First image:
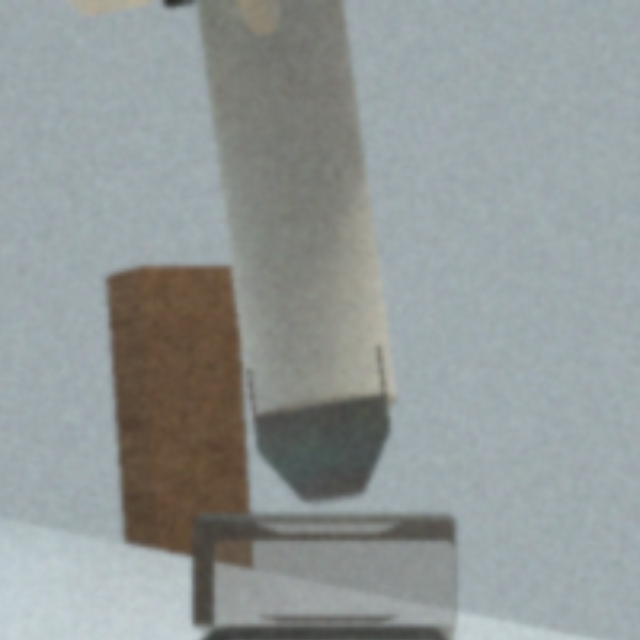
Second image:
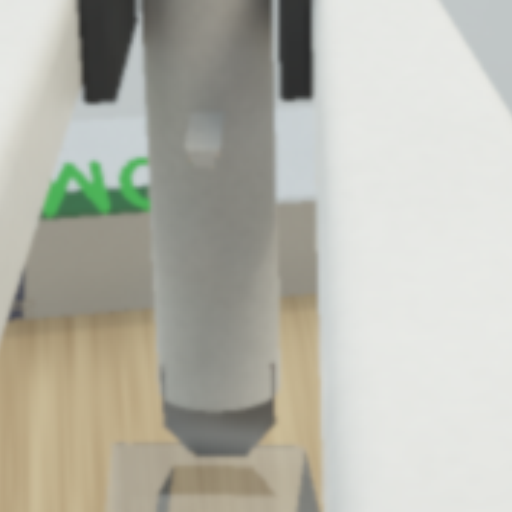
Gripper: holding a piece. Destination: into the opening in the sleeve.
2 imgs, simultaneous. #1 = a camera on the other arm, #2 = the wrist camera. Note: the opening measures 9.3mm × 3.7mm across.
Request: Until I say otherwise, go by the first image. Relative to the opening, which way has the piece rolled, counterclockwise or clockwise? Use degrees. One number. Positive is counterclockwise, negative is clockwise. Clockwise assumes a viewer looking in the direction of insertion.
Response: -8
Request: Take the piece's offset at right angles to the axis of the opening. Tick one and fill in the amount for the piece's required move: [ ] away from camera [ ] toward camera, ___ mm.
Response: Toward camera, 1.0 mm
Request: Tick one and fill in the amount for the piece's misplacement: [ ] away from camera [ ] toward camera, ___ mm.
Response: Away from camera, 1.0 mm
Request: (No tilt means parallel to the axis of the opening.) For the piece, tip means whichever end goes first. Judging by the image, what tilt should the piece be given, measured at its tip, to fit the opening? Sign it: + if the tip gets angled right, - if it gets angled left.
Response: -8°
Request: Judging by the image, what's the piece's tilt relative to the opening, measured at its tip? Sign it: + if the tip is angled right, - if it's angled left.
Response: 8°
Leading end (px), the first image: (336, 500)
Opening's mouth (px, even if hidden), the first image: (329, 527)
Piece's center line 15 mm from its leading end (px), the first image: (305, 268)
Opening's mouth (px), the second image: (215, 480)
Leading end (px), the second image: (221, 450)
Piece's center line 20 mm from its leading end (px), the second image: (214, 220)
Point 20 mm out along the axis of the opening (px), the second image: (243, 250)
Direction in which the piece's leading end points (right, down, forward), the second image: [0.01, 0.95, 0.31]
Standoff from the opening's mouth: 1.9 mm
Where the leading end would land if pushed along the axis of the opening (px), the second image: (219, 472)
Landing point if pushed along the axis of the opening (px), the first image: (336, 530)
